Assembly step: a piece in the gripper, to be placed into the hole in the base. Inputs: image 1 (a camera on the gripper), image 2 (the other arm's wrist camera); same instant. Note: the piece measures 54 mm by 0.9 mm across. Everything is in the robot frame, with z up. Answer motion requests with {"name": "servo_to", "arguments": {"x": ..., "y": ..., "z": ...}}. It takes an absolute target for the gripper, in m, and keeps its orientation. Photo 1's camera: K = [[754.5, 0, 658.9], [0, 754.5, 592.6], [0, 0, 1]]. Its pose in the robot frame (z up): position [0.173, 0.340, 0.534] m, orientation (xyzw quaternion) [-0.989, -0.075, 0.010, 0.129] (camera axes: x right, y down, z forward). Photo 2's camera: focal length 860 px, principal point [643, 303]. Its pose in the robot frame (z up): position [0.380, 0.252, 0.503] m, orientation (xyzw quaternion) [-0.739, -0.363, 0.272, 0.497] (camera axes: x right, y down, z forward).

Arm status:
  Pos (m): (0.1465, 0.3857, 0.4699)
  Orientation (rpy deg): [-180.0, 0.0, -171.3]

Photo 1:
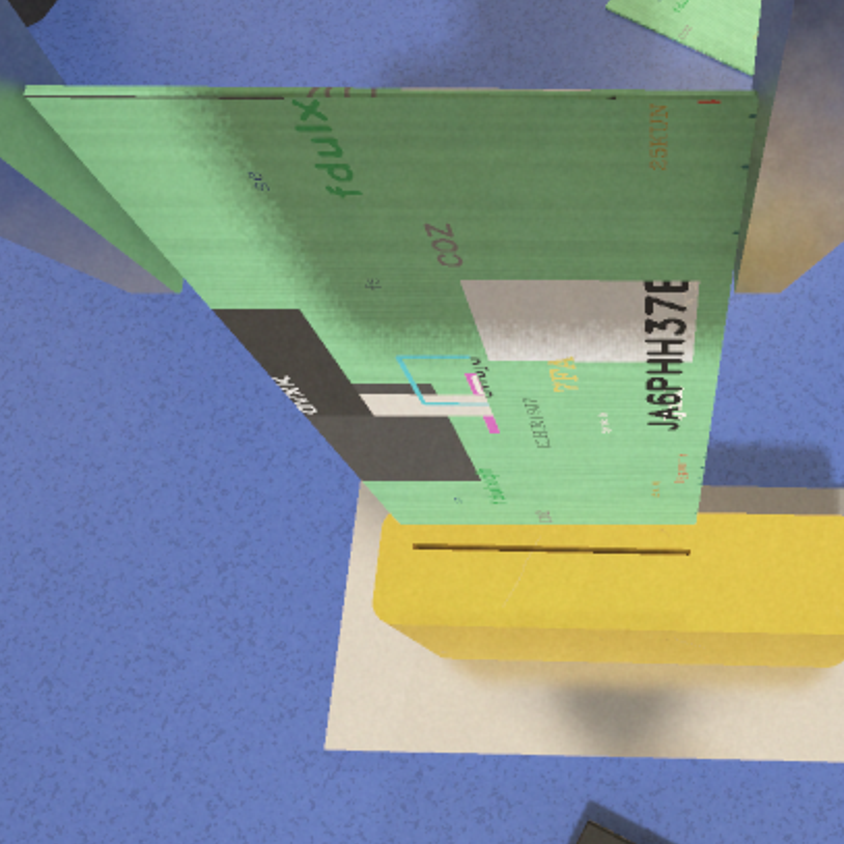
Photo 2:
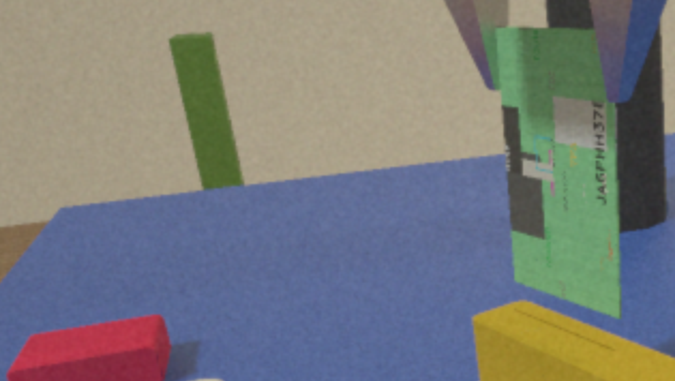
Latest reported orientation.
[-180.0, 0.0, -171.3]
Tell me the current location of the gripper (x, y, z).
(0.1465, 0.3857, 0.4699)
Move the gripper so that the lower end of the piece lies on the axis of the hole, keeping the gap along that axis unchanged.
{"name": "servo_to", "arguments": {"x": 0.1459, "y": 0.3839, "z": 0.4699}}
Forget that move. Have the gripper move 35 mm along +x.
{"name": "servo_to", "arguments": {"x": 0.1815, "y": 0.3857, "z": 0.4699}}
